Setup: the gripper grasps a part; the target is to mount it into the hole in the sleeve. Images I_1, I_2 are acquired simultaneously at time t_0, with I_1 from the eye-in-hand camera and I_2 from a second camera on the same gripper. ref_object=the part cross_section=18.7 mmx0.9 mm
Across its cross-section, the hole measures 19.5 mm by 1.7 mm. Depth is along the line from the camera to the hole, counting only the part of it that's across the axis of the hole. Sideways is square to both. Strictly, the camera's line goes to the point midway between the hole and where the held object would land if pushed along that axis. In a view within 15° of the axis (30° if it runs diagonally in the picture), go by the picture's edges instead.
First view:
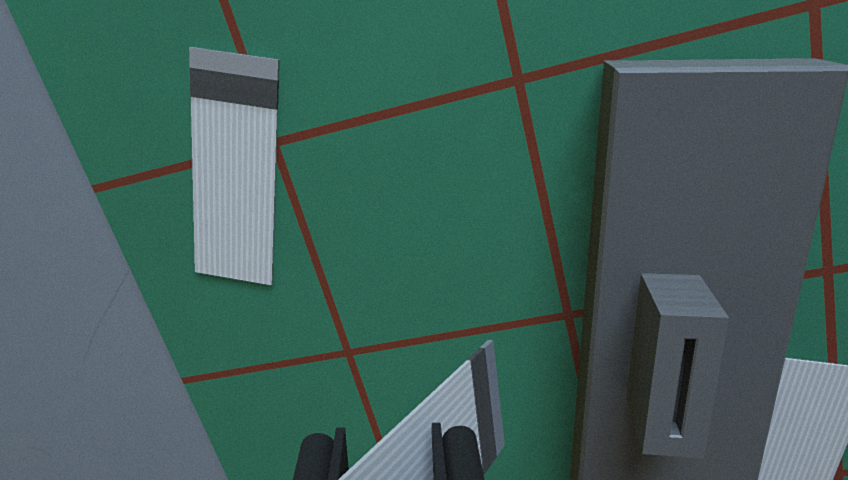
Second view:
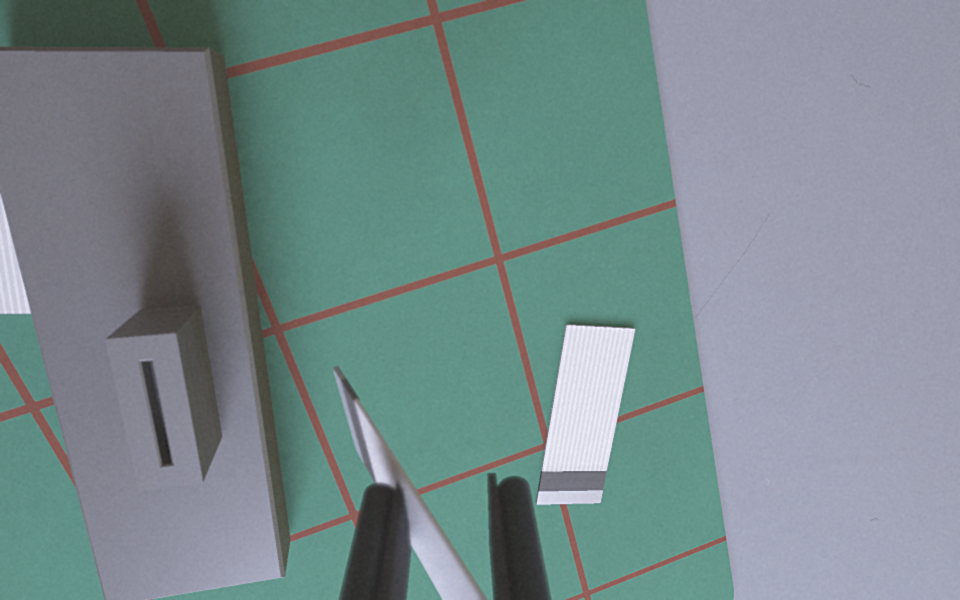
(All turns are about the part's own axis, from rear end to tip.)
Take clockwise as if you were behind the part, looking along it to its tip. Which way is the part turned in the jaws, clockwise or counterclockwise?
Counterclockwise

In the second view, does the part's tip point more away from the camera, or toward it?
Away

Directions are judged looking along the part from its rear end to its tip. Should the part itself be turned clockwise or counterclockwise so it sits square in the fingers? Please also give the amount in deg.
5 deg clockwise

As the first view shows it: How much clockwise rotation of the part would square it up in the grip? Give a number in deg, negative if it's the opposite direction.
5

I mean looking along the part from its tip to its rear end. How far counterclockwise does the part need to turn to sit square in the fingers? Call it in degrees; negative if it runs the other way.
5
